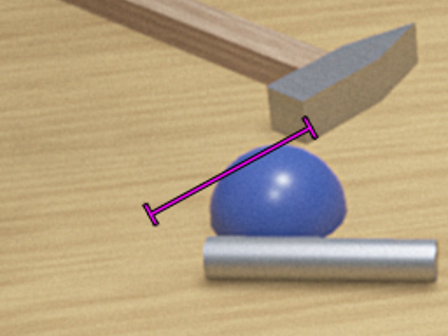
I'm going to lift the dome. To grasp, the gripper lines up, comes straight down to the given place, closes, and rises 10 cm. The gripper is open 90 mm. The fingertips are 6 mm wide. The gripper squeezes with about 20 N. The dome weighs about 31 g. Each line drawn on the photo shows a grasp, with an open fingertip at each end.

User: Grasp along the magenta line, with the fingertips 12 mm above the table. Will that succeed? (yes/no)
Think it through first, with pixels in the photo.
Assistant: Open fingertips: [150, 214] and [310, 127]
Way in: clear.
The fingers overlap it by 5 mm from their tips.
They only catch its edge, so the first finger pushes it aside.
Answer: no
